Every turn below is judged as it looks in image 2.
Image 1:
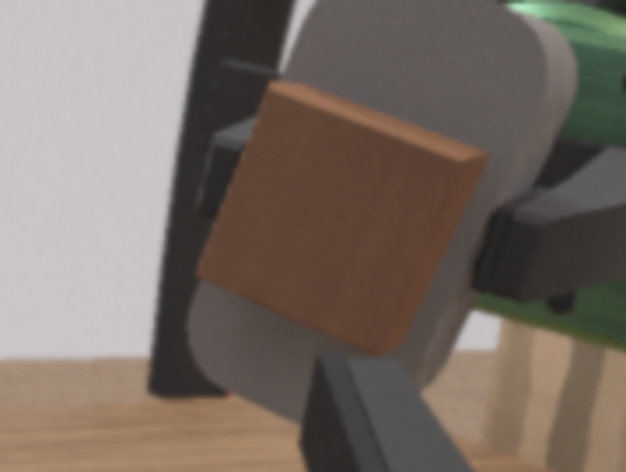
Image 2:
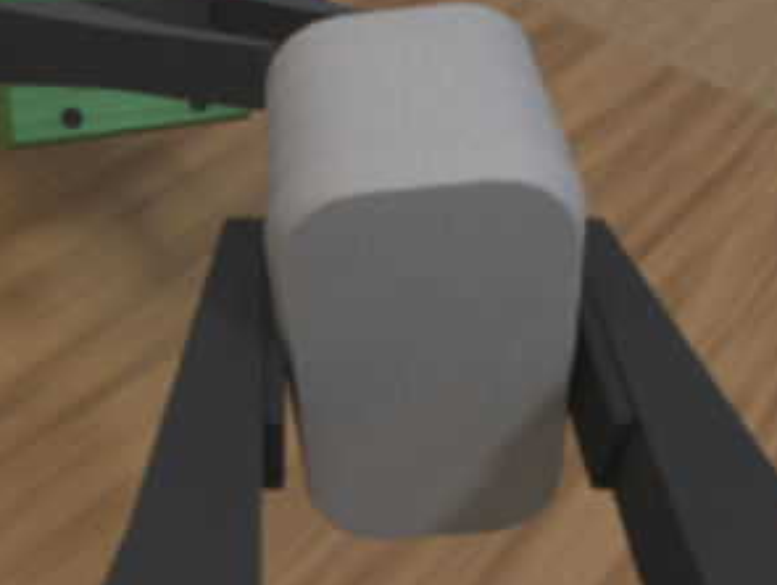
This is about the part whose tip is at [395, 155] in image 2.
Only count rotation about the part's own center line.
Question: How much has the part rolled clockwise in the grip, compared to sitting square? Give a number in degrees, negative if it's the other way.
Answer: -7
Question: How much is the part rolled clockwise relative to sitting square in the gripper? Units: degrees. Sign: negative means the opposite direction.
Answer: -7
